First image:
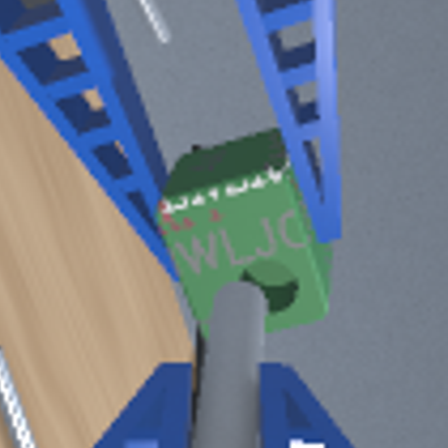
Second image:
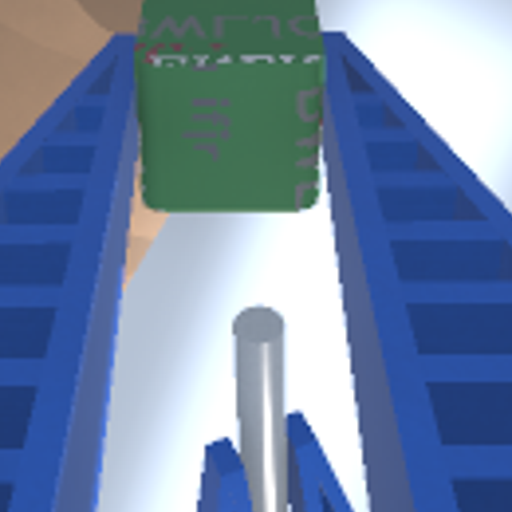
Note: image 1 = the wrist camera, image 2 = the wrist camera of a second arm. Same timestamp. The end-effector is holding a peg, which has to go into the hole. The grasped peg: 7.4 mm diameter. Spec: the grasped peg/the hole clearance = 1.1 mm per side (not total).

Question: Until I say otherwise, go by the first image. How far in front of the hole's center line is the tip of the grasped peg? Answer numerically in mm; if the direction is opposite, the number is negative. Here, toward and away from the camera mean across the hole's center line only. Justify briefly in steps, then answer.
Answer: The first image: tip at (240, 303), hole at (268, 287)
The second image: tip at (259, 324), hole at (249, 137)
Let g be the gap along the axis, d the offset away from the first image's camera, and s the offset to the right in the first image
s ≈ -3.6 mm
In the first image it looks 3.0 mm out along the axis: 0.45 g + 0.89 d + 0.02 s = 3.0
In the second image it looks 26.3 mm out along the axis: 0.86 g - 0.44 d - 0.25 s = 26.3
Solving: g = 24.9 mm, d = -9.1 mm
=> +9.1
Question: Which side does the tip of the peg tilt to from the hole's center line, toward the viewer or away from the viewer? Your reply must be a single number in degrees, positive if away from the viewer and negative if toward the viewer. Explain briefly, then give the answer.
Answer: Tip at (240, 303)
30 mm back along its center line: (225, 433)
If it were straight, that would be at (212, 421)
The difference has a component of 9.8 px away from the viewer
At about 7.06 px/mm, that's 9.8 / 7.06 = 1.4 mm
Its tail end leans asin(1.4 / 30) = 3° that way, so its tip points toward the viewer
=> -3
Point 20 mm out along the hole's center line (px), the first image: (256, 347)
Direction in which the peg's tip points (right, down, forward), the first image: [0.06, -0.59, 0.81]
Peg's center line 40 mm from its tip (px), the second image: (264, 508)
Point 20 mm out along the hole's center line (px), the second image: (249, 254)
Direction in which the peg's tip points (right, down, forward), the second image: [-0.04, -0.87, -0.50]
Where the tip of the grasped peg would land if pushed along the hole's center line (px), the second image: (260, 175)
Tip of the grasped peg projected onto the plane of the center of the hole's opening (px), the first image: (256, 231)
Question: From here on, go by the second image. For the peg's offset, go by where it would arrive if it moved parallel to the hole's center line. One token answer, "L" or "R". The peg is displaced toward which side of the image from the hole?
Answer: R
